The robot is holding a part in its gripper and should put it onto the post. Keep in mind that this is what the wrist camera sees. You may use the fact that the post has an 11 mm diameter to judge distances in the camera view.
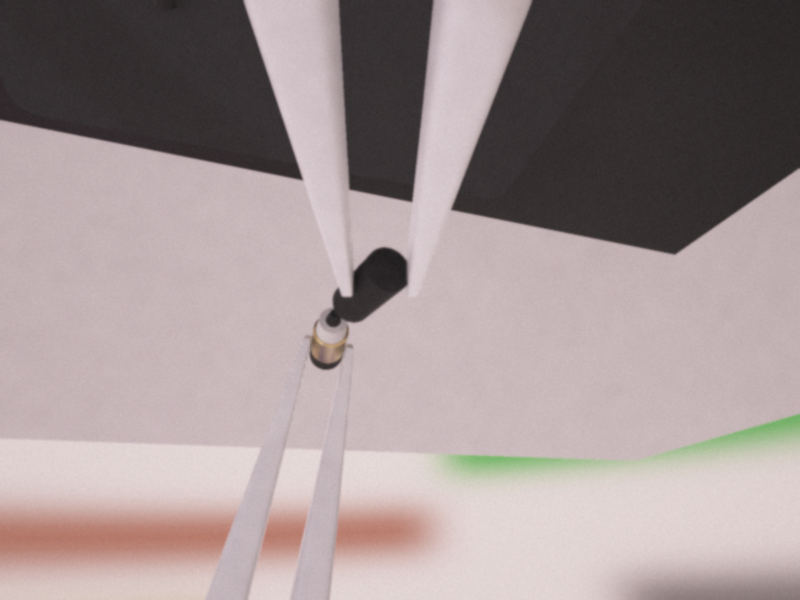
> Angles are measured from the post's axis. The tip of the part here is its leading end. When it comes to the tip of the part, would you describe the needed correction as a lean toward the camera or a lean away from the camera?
Toward

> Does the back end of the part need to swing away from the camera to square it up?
Yes

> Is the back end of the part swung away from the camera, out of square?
No

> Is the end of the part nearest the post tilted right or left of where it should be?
left

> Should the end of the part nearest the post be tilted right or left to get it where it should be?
right

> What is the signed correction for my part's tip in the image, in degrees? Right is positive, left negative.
15°

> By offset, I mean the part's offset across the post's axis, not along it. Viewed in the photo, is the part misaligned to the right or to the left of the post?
Right

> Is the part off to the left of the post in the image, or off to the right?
It's off to the right.

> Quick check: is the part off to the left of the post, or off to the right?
It's off to the right.

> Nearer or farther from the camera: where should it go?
nearer

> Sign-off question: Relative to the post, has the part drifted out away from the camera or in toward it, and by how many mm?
Out away from the camera, 2 mm

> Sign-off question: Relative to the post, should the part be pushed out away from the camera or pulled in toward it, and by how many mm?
In toward the camera, 2 mm
